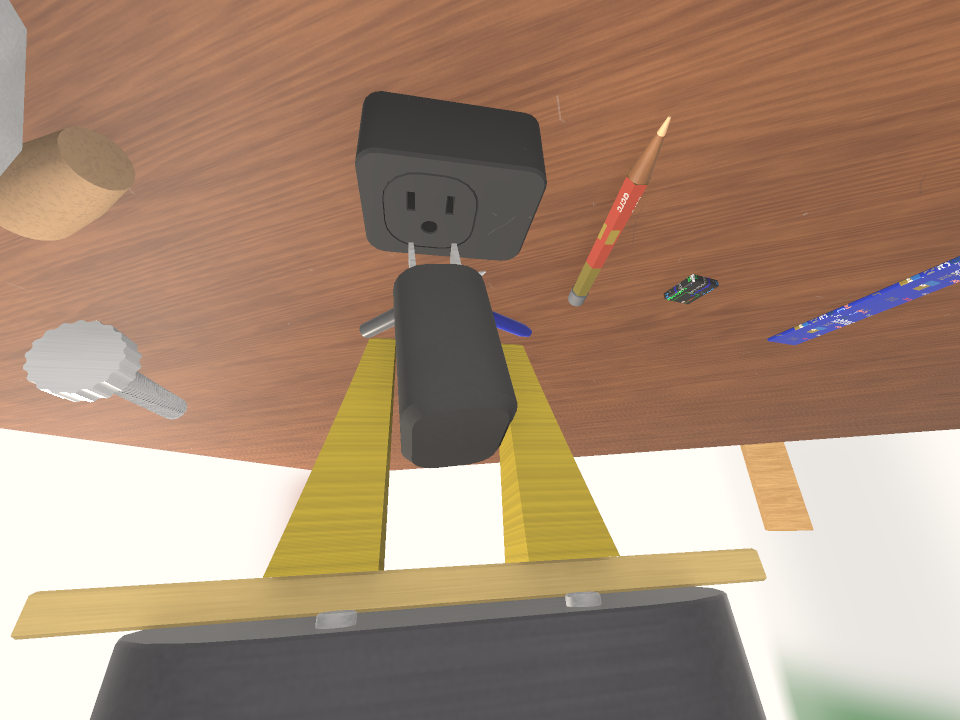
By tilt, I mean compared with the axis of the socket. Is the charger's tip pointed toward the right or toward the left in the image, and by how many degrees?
Toward the left, 6.3°
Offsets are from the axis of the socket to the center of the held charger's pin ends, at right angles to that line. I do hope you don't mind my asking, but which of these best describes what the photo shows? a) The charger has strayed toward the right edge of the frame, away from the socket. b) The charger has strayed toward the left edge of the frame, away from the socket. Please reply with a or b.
a
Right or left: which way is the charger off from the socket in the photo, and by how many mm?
Right, 0.6 mm
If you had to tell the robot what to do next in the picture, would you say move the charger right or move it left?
I'd say move it left.
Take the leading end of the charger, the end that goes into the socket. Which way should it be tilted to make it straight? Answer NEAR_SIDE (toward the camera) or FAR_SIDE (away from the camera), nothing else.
NEAR_SIDE
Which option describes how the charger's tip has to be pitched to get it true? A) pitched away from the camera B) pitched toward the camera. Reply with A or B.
B
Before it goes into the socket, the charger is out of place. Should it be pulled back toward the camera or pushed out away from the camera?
Pushed out
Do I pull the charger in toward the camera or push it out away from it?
Push it out away from the camera, 1.6 mm.
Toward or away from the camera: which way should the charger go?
Away from the camera
